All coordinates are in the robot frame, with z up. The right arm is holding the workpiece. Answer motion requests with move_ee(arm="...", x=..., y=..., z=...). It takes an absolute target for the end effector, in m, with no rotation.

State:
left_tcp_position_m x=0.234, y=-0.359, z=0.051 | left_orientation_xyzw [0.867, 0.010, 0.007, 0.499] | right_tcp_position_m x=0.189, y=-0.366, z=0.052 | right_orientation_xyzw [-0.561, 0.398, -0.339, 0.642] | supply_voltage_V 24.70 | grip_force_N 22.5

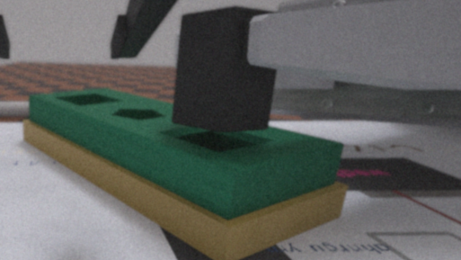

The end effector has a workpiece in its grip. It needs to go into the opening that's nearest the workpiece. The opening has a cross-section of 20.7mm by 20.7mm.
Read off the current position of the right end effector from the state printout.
x=0.189, y=-0.366, z=0.052

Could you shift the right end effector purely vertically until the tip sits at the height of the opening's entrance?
move_ee(arm="right", x=0.189, y=-0.366, z=0.049)

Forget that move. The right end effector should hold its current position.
move_ee(arm="right", x=0.189, y=-0.366, z=0.052)
